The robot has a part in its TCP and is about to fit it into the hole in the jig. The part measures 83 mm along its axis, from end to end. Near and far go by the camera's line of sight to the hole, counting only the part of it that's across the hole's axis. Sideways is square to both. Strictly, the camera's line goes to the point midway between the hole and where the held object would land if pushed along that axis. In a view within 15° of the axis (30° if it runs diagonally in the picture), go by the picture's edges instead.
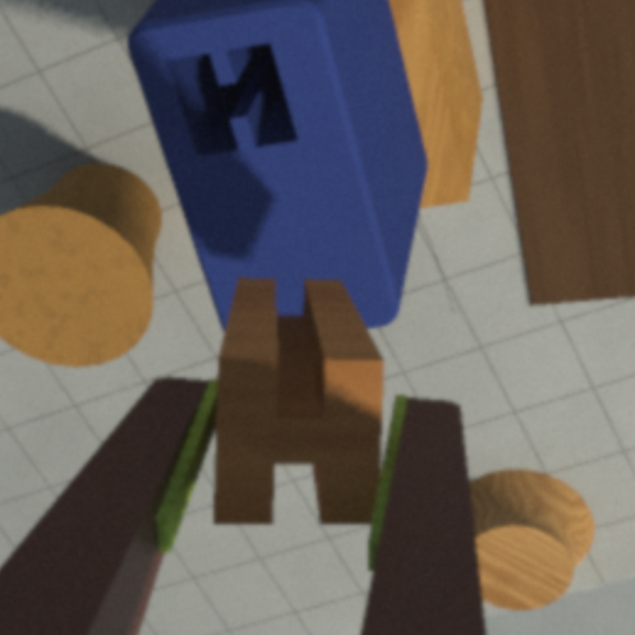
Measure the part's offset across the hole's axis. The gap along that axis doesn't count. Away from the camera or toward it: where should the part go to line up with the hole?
Toward it

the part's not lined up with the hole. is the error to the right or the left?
to the right

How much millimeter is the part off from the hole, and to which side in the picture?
22.0 mm to the right

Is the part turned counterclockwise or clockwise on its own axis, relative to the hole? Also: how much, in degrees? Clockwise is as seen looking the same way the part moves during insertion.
clockwise, 14°

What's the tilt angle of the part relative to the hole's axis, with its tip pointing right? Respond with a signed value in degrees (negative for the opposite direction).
-1

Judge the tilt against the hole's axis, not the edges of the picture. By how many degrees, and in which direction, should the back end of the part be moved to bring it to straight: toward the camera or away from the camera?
29°, away from the camera

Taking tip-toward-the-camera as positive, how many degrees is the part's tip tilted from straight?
-29 degrees
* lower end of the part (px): (288, 329)
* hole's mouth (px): (233, 101)
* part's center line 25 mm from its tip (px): (290, 353)
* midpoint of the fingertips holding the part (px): (308, 400)
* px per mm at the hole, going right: 6.2
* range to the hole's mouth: 22.7 cm
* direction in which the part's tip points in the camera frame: [-0.13, -0.01, 0.99]
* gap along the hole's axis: 23.4 mm
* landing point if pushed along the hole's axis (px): (312, 252)
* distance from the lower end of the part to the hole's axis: 30.9 mm
